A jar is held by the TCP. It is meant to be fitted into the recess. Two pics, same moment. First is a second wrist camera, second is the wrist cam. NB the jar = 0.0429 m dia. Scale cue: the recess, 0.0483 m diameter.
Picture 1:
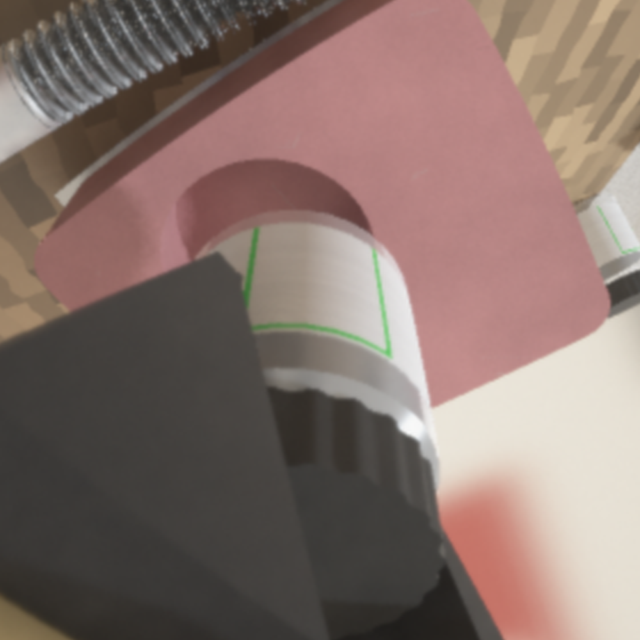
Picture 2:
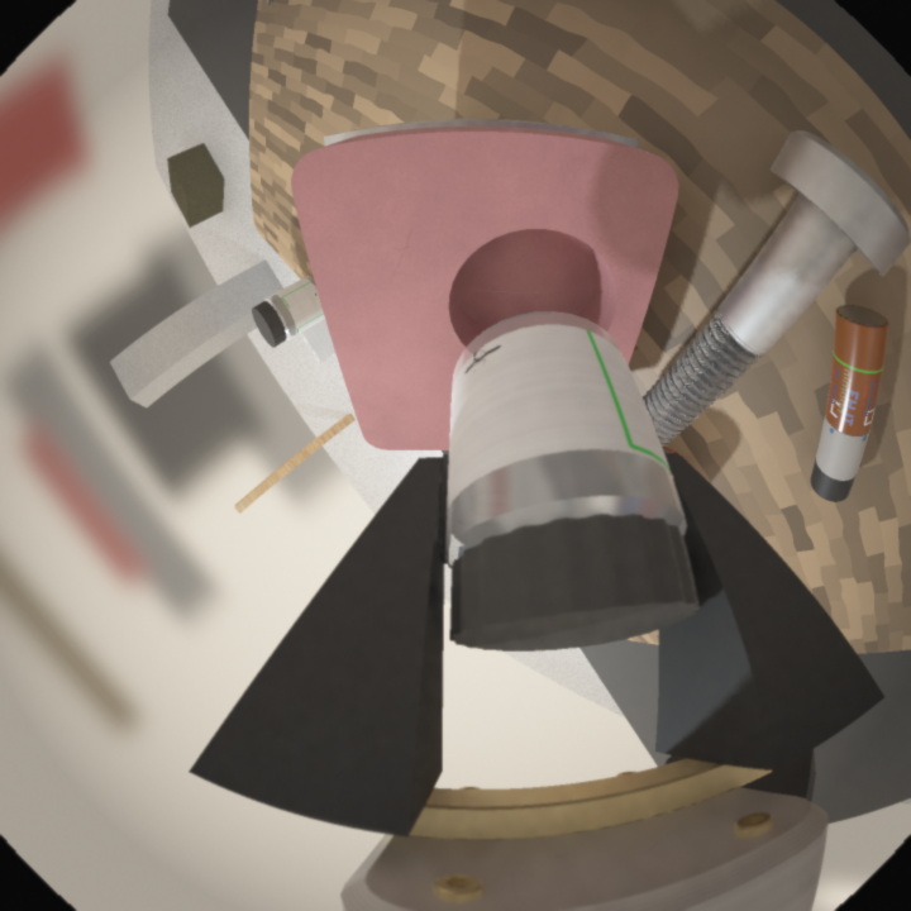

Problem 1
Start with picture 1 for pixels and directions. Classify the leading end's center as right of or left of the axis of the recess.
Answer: right

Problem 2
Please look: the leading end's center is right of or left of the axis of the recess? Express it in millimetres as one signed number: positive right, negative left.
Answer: 6

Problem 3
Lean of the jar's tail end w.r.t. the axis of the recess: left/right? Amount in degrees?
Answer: 0 degrees

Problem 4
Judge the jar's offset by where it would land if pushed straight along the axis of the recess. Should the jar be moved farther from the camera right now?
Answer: Yes
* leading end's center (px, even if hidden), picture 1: [294, 306]
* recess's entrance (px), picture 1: [267, 259]
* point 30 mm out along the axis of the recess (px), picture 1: [259, 340]
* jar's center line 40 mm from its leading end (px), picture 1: [288, 461]
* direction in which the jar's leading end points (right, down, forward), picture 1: [0.05, -0.66, 0.75]
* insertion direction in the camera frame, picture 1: [0.04, -0.66, 0.75]
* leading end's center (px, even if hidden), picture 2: [539, 381]
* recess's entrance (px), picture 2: [534, 309]
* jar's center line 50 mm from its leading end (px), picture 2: [570, 584]
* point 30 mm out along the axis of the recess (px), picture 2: [553, 378]
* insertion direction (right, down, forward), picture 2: [0.03, -0.80, 0.60]
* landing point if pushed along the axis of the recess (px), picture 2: [528, 329]
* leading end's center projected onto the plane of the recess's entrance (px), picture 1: [296, 247]

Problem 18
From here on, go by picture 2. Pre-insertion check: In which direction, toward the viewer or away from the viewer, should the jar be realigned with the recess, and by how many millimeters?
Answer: Toward the viewer, 6 mm
